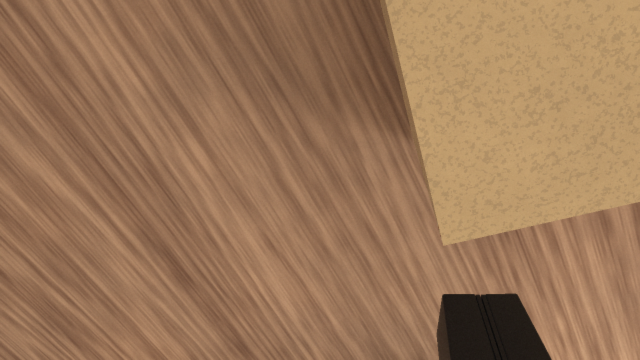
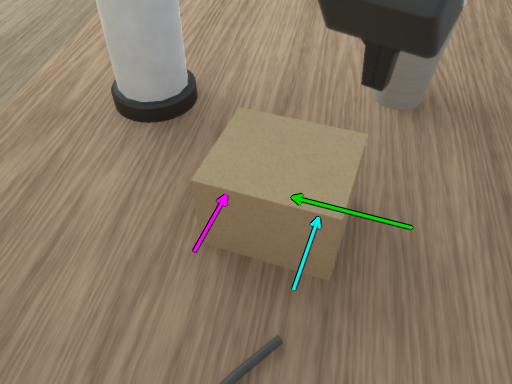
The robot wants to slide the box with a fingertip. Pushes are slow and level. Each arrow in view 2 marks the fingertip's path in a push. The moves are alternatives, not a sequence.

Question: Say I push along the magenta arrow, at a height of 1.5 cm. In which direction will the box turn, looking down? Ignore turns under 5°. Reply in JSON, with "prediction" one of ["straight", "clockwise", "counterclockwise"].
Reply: {"prediction": "clockwise"}

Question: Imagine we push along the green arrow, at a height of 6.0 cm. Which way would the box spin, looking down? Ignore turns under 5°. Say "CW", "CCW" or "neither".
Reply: CW

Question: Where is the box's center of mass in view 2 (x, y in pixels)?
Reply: (282, 189)
